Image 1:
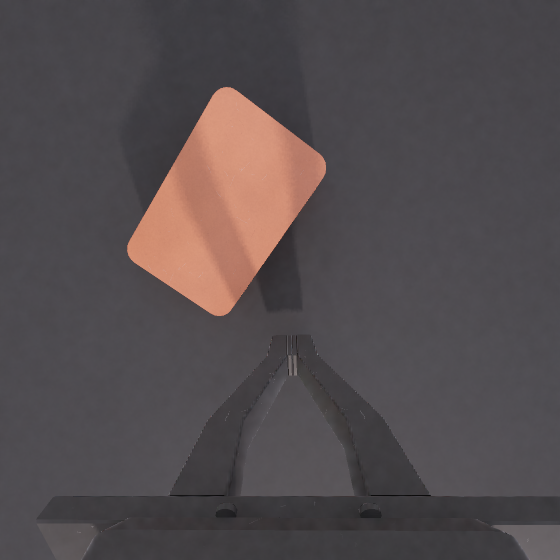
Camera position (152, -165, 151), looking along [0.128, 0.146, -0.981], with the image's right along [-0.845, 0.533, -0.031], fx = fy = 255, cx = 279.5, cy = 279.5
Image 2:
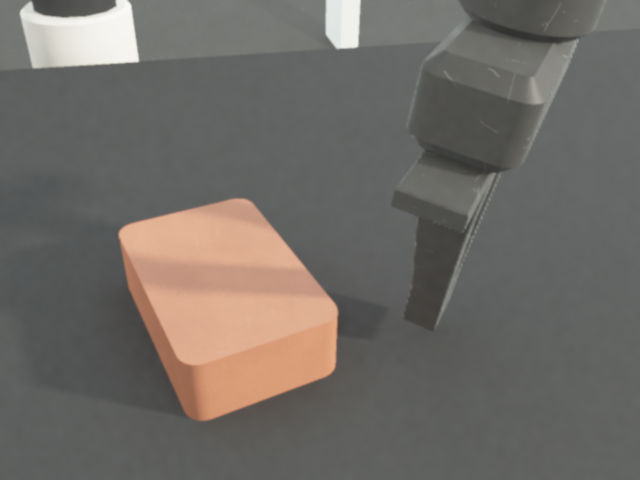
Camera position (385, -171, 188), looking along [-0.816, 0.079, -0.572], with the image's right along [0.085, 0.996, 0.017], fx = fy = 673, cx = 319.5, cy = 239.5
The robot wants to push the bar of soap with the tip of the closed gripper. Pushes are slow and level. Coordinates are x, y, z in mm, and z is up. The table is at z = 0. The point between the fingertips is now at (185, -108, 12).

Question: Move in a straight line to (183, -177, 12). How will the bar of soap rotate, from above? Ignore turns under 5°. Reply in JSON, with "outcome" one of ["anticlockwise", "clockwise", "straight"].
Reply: {"outcome": "clockwise"}

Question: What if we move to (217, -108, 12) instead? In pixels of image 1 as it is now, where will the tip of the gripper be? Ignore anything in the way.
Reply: (245, 371)

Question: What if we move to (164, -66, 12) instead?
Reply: (358, 384)

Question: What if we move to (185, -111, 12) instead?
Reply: (289, 340)
